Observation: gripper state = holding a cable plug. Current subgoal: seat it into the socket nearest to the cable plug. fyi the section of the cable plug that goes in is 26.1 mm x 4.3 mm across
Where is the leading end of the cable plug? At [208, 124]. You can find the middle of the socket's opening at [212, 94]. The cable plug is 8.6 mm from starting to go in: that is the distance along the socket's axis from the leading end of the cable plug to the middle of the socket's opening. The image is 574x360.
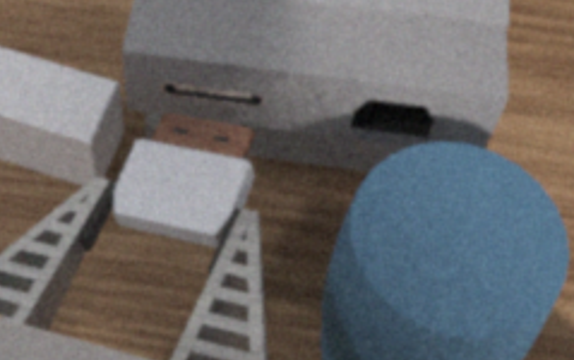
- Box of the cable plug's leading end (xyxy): [163, 112, 254, 136]
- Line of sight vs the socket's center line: 57.3 degrees
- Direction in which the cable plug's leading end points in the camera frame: [0.35, -0.77, 0.53]
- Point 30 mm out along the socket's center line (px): [196, 191]
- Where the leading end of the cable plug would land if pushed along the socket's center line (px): [212, 97]

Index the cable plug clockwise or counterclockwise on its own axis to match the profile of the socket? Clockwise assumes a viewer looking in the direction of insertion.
Clockwise

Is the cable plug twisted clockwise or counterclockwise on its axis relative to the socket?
Counterclockwise

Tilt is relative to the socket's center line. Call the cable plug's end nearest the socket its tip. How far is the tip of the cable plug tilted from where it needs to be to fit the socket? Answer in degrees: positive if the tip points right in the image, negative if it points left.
+10.7°

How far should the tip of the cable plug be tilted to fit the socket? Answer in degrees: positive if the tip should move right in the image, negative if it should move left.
-10.7°
